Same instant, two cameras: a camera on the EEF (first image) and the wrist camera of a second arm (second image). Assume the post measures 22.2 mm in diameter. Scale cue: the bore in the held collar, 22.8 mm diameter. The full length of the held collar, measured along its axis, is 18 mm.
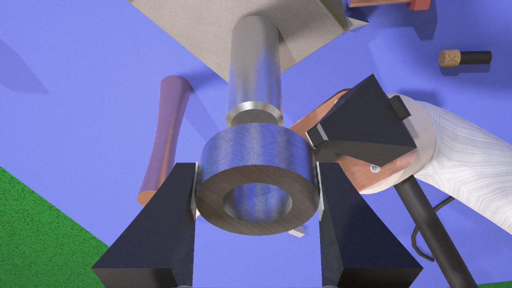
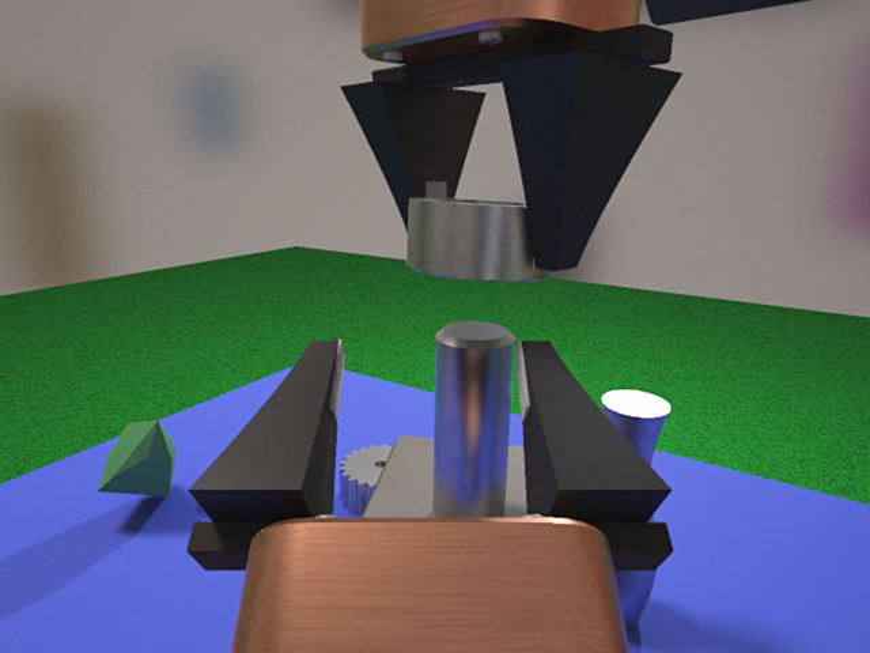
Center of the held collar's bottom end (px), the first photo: [257, 162]
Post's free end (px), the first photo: [254, 125]
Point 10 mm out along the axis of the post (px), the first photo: [254, 145]
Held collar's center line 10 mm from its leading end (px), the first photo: [257, 185]
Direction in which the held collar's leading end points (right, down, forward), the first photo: [0.00, -0.73, 0.68]
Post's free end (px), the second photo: [475, 330]
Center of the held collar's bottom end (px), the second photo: [480, 268]
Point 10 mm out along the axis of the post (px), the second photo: [476, 295]
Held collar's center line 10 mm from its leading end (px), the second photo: [483, 231]
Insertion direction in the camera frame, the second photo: [-0.02, 0.97, 0.26]
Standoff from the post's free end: 18 mm
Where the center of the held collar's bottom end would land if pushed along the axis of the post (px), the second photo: [478, 330]
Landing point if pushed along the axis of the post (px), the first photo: [257, 125]
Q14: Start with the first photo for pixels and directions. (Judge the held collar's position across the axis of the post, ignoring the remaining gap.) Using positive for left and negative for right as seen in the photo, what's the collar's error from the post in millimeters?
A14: -1 mm
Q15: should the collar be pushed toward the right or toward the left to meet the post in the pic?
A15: toward the left
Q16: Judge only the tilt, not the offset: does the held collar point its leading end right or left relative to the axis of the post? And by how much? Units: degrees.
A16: 0°
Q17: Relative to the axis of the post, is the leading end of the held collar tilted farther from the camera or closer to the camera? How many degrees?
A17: 3° farther
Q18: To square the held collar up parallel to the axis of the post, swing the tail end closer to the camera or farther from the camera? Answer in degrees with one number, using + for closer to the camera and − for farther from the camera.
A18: -3
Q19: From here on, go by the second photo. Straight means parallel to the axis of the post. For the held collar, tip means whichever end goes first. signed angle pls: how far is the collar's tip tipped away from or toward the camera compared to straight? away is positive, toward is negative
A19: -2°
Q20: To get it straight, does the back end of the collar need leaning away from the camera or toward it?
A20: Toward the camera
